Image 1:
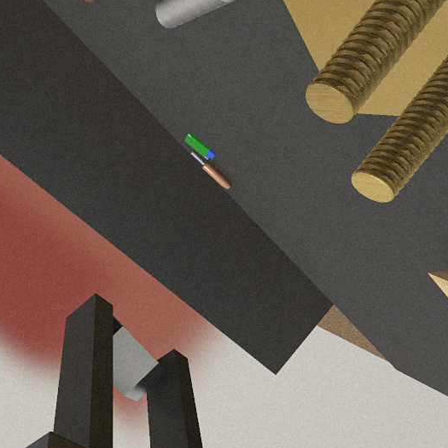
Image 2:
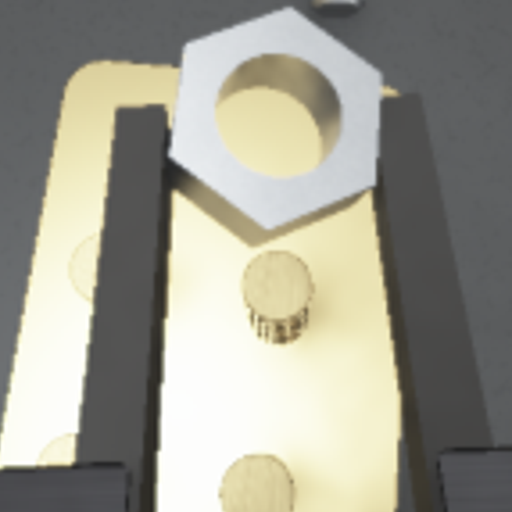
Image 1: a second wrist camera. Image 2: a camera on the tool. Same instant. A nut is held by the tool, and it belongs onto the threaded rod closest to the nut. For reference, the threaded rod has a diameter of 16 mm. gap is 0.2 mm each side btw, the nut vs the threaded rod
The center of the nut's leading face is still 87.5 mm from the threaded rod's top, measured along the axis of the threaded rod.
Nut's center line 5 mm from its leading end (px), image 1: [124, 349]
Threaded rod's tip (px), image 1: [327, 105]
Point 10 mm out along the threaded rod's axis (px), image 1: [305, 133]

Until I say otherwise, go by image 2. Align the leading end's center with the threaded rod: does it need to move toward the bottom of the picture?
Yes

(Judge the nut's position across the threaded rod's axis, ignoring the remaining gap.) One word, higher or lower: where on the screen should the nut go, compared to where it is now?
lower
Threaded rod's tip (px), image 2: [277, 284]
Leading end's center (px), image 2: [262, 143]

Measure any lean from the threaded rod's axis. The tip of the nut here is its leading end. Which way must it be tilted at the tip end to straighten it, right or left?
right

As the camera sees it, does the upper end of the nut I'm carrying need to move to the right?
No
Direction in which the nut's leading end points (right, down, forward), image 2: [-0.15, 0.35, 0.93]
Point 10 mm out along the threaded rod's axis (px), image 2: [276, 277]
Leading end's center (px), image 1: [135, 338]
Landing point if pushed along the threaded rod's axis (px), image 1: [315, 109]
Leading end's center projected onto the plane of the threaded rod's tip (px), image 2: [270, 258]

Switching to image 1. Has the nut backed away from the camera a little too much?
Yes

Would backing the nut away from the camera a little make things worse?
Yes

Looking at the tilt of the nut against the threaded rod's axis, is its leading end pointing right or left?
Right
